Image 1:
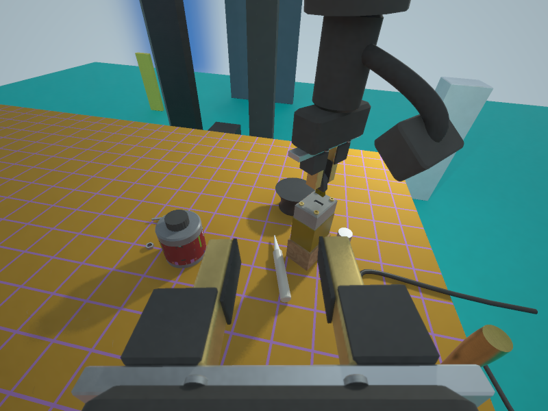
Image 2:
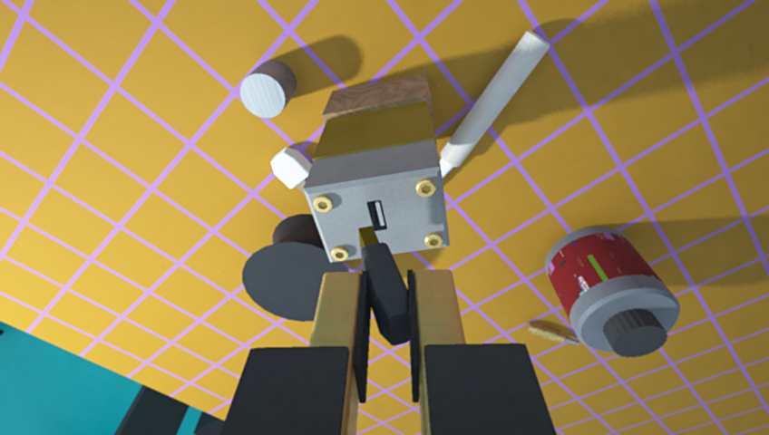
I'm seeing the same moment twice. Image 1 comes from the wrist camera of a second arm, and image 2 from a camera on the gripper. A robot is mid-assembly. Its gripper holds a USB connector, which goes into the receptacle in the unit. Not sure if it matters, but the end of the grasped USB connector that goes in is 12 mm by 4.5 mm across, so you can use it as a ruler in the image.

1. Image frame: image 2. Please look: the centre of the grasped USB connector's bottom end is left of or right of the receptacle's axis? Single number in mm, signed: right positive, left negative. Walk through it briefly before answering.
Tip at (366, 242), receptacle at (377, 216)
Gap along the axis ≈ 10.6 mm
Pushed straight in, it lands at (368, 222)
Its miss has a component of 8.4 px left
Scale that way ≈ 2.96 px/mm
Offset = 8.4 / 2.96 = 2.8 mm
Answer: -2.8

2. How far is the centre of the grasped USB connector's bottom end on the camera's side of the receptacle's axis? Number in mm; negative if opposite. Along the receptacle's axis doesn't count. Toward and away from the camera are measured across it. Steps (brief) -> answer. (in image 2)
Image 2: tip at (366, 242), receptacle at (377, 216)
Image 1: tip at (320, 193), receptacle at (318, 202)
Let g be the gap along the axis, d the offset away from image 2's camera, and s the offset to the right in image 2
s ≈ -2.8 mm
In image 2 it looks 8.4 mm out along the axis: 0.58 g + 0.82 d + 0.02 s = 8.4
In image 1 it looks -0.2 mm across the axis (right is positive): -0.75 d - 0.67 s = -0.2
Solving: g = 10.7 mm, d = 2.8 mm
Answer: -2.8

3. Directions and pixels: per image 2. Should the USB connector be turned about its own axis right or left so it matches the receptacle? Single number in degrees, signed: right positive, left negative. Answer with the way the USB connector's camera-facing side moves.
-8

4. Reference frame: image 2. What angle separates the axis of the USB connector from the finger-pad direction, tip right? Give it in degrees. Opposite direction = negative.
-16

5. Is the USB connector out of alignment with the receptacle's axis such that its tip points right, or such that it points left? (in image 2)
left

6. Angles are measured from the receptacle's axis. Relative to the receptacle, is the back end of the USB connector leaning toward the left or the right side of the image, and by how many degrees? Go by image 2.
Toward the right side, 15 degrees

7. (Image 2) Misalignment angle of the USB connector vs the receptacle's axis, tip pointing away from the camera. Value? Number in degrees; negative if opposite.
+4

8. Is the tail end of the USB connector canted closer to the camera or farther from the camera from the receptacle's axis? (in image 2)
closer
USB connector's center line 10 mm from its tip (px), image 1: (320, 188)
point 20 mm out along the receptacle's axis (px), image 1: (321, 189)
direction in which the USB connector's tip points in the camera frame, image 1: [0.14, 0.61, 0.78]
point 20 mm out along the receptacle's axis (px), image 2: (375, 255)
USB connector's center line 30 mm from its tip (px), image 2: (392, 310)
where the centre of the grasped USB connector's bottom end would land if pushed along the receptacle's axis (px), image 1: (318, 200)
